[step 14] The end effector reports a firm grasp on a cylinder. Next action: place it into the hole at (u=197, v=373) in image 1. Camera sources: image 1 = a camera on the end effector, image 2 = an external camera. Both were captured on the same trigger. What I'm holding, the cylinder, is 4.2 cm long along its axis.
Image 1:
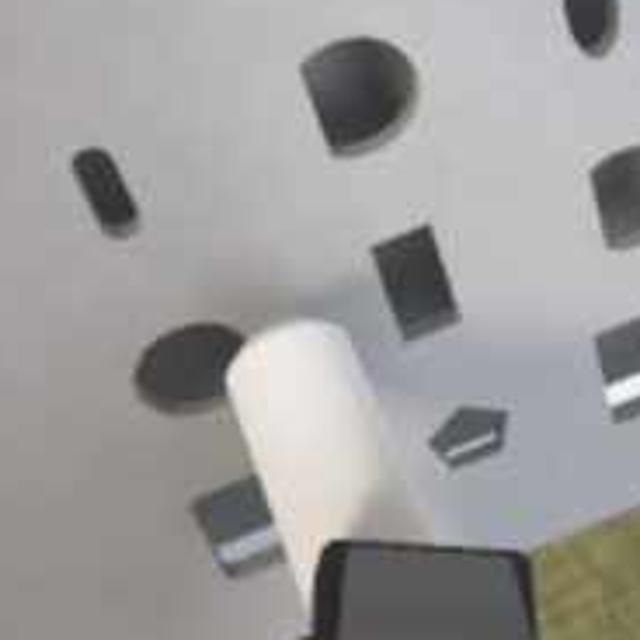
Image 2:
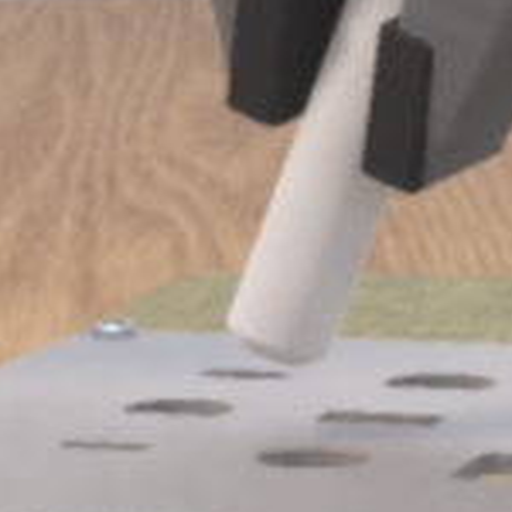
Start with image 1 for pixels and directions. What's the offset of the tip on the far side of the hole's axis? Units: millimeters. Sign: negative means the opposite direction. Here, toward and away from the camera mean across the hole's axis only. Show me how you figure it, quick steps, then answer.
Image 1: tip at [281, 344], hole at [197, 373]
Image 2: tip at [272, 352], hole at [314, 456]
Let g be the gap along the axis, d the offset away from image 1's camera, and s the offset to the right in image 1
s ≈ 7.4 mm
In image 1 it looks -0.7 mm out along the axis: 0.67 g + 0.74 d - 0.03 s = -0.7
In image 2 it looks 10.2 mm out along the axis: 0.98 g - 0.08 d + 0.17 s = 10.2
Solving: g = 8.4 mm, d = -8.3 mm
Answer: -8.3

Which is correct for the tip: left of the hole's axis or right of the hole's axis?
right

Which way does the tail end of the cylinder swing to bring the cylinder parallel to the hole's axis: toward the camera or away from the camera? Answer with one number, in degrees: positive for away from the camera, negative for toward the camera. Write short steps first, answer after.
If it were straight, the cylinder would be seen about 42° from end-on
It's seen about 62° from end-on
Its tail end leans 62 - 42 = 20° away from the camera, so its tip points toward the camera
Answer: -20

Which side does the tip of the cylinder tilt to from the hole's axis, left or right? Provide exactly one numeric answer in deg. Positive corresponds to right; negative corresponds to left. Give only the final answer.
-5
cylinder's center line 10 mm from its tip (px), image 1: [323, 452]
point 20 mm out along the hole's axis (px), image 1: [233, 547]
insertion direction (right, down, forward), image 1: [-0.25, -0.49, 0.83]
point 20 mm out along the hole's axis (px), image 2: [314, 248]
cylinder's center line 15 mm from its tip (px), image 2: [326, 209]
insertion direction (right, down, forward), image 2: [0.04, 0.97, 0.24]
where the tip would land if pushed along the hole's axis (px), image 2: [272, 437]
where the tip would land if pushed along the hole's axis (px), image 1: [262, 281]
